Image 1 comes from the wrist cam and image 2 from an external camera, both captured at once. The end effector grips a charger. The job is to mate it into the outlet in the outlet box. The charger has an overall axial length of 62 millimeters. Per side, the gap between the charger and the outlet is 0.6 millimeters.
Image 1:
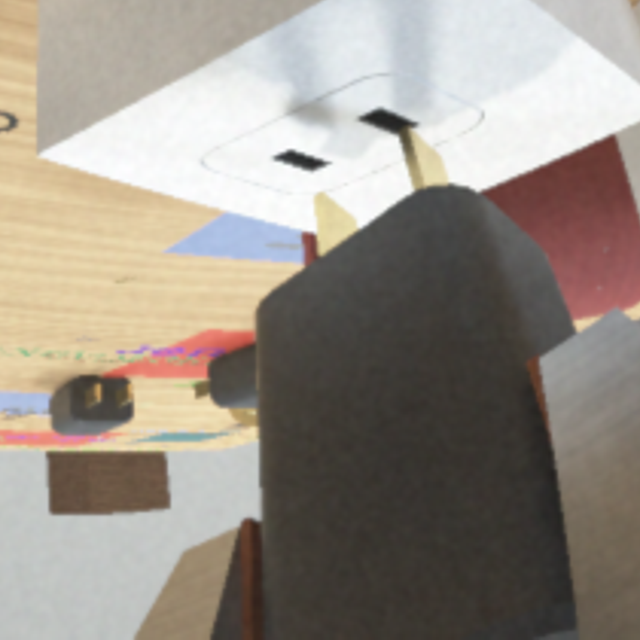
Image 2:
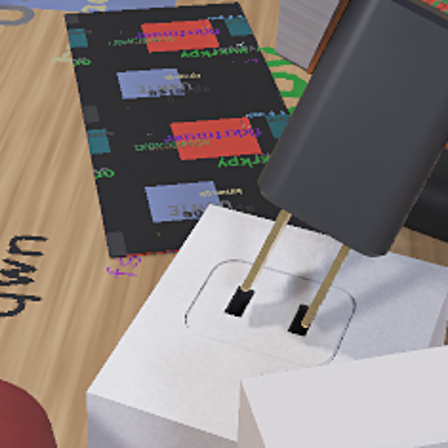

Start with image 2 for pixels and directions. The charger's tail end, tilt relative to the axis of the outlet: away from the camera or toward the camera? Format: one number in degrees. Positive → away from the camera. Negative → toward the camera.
21
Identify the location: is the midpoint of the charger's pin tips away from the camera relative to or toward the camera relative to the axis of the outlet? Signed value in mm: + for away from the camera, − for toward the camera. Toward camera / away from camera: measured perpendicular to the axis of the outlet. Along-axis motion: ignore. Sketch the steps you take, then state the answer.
Image 2: tip at (276, 305), outlet at (271, 310)
Image 1: tip at (376, 175), outlet at (343, 142)
Let g be the gap along the axis, d the offset away from image 2's camera, and s the offset to the right in image 2
s ≈ 1.0 mm
In image 2 it looks 1.1 mm out along the axis: 0.75 g + 0.66 d = 1.1
In image 1 it looks 4.4 mm out along the axis: 0.92 g - 0.25 d - 0.29 s = 4.4
Solving: g = 4.2 mm, d = -3.2 mm
Answer: -3.2
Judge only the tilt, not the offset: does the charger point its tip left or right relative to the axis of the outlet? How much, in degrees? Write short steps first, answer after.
Tip at (276, 305)
50 mm back along its center line: (400, 69)
If it were straight, that would be at (291, 75)
The difference has a component of 113.3 px right
At about 5.75 px/mm, that's 113.3 / 5.75 = 19.7 mm
Its tail end leans asin(19.7 / 50) = 23° that way, so its tip points left
Answer: Left, 23°
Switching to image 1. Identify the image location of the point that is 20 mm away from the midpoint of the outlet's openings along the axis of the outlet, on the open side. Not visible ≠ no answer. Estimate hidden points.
(372, 308)
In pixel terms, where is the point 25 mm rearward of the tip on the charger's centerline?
(410, 334)
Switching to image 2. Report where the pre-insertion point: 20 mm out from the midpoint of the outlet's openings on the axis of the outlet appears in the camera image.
(276, 226)
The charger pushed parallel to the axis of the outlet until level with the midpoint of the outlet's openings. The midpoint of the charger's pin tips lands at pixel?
(275, 322)
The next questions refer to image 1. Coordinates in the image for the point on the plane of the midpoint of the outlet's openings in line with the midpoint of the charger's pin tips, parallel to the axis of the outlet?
(370, 141)
